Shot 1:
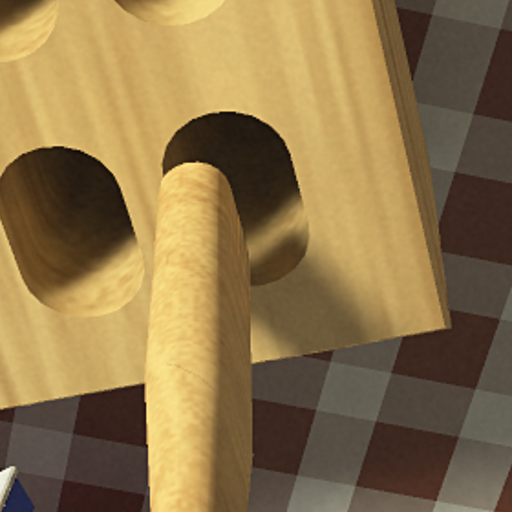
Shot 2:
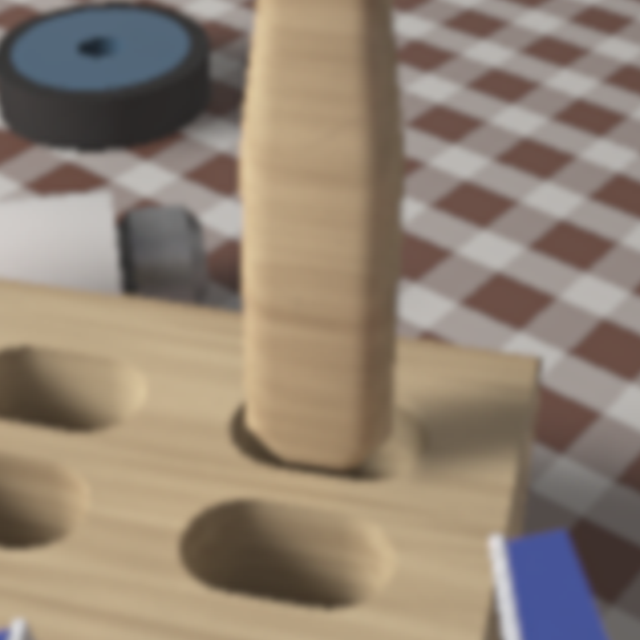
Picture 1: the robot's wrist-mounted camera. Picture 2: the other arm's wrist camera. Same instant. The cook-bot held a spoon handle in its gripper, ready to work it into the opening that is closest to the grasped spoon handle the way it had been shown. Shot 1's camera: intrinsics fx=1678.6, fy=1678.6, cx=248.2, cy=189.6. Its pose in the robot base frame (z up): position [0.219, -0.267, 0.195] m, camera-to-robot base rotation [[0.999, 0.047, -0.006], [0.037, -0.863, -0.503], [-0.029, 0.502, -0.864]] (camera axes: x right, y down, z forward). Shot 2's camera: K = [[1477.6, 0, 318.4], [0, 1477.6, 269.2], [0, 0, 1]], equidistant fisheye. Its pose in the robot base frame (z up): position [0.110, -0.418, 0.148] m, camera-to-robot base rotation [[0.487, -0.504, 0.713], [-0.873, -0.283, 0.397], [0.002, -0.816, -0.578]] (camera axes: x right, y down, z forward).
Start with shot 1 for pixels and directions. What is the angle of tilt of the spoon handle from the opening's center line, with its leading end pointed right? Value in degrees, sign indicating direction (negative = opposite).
-2.1
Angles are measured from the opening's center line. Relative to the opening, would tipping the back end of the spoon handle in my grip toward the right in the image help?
No
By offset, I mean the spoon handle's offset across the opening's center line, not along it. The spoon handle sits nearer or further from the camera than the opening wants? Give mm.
Further, 0.9 mm.
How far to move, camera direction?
0.9 mm toward the camera.
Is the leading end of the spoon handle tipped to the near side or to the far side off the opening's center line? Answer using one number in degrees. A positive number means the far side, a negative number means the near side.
0.7
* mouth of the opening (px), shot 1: (236, 201)
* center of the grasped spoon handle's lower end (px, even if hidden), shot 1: (205, 207)
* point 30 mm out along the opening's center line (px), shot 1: (225, 366)
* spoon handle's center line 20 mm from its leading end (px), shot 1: (202, 310)
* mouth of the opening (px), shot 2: (327, 432)
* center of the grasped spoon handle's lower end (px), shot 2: (319, 451)
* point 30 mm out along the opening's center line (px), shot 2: (329, 203)
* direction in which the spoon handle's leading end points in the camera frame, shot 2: [-0.01, 0.84, 0.55]
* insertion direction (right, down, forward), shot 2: [0.00, 0.82, 0.58]
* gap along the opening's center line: 0.2 mm
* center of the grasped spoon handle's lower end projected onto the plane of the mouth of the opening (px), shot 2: (319, 453)
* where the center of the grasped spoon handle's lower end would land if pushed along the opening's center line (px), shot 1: (205, 206)
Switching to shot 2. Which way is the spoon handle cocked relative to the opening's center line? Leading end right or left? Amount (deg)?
left, 0.5°
